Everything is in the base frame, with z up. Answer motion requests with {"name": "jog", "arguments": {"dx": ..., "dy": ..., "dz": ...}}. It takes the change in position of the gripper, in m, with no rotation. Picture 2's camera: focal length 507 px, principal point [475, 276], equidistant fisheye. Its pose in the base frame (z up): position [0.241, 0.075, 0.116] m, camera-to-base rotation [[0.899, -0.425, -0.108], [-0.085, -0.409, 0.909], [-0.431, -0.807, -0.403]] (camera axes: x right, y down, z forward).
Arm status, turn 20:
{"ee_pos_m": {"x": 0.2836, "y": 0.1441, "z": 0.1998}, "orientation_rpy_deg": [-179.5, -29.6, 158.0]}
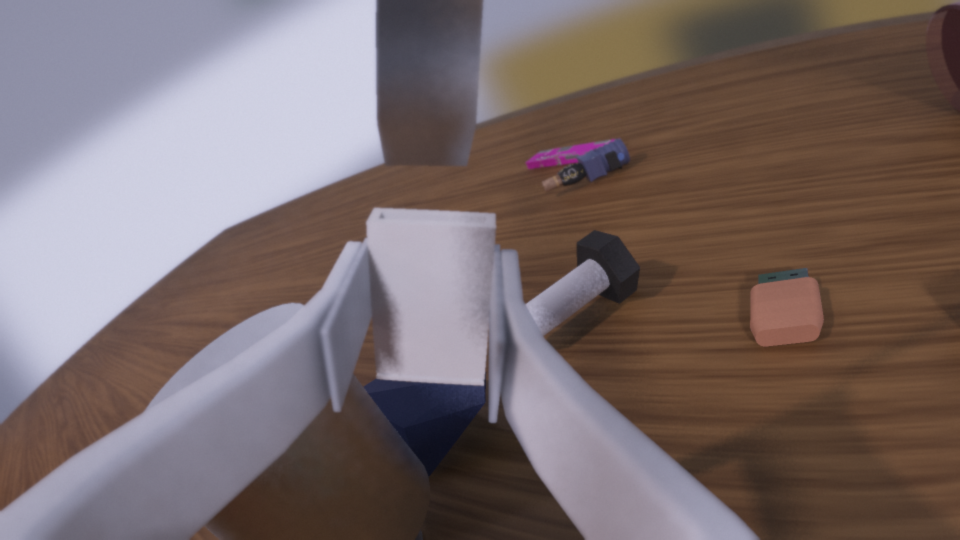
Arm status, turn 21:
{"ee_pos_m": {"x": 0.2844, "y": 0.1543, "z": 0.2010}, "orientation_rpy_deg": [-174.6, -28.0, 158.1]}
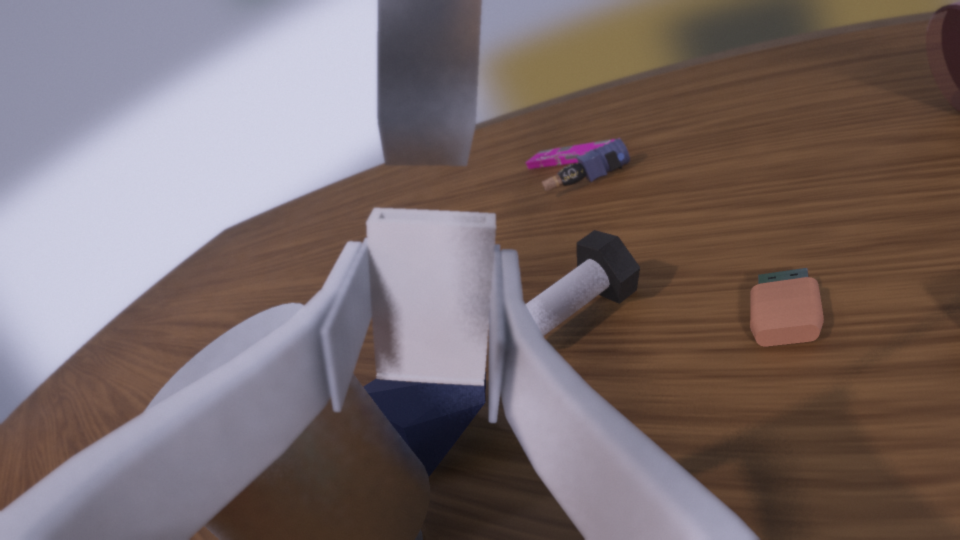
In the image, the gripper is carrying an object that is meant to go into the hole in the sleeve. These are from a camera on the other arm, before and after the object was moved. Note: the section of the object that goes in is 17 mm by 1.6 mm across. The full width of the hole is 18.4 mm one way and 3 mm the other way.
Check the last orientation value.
[-174.6, -28.0, 158.1]
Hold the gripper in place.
{"name": "jog", "arguments": {"dx": 0.0000, "dy": 0.0000, "dz": 0.0000}}
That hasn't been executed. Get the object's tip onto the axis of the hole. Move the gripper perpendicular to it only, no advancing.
{"name": "jog", "arguments": {"dx": 0.0009, "dy": -0.0059, "dz": -0.0010}}
